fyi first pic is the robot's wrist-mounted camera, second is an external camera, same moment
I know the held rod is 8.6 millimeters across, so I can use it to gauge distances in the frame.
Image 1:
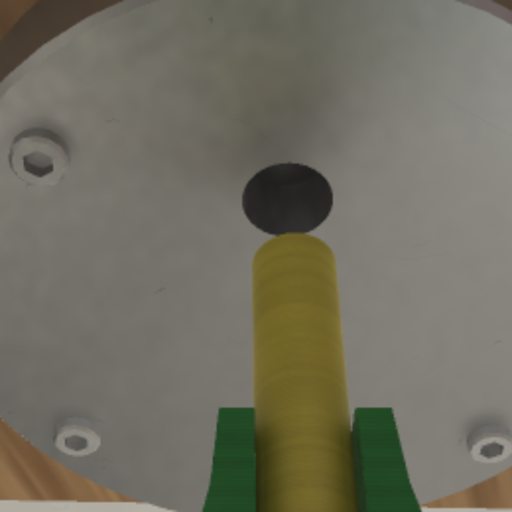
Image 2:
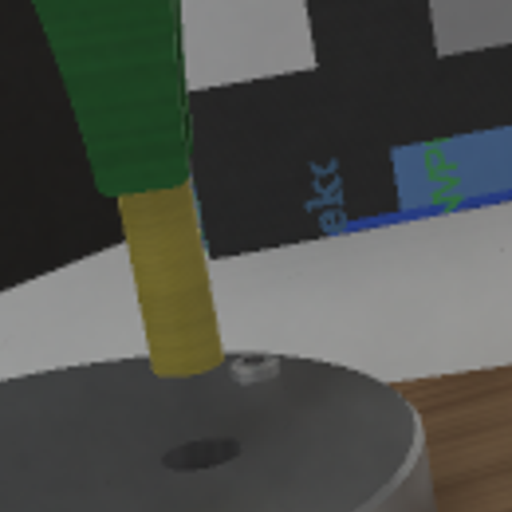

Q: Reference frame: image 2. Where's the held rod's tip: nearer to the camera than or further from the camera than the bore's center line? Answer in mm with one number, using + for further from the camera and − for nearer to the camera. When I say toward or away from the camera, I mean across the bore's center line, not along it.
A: -0.4
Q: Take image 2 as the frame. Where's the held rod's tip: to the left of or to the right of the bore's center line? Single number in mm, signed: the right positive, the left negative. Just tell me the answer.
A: 0.5
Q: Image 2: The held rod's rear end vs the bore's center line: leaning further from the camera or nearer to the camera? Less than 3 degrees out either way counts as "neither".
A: neither
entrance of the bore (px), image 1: [287, 200]
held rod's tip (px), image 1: [293, 265]
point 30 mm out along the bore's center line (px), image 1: [295, 401]
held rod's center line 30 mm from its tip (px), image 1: [305, 499]
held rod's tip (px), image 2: [188, 363]
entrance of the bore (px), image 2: [202, 454]
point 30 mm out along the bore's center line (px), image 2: [154, 215]
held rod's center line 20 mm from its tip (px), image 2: [156, 202]
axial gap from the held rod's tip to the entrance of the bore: 11.7 mm
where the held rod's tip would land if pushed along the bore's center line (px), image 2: [206, 454]
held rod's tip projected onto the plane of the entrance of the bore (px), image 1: [290, 196]
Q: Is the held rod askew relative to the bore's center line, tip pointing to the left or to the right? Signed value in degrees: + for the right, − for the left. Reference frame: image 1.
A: 0
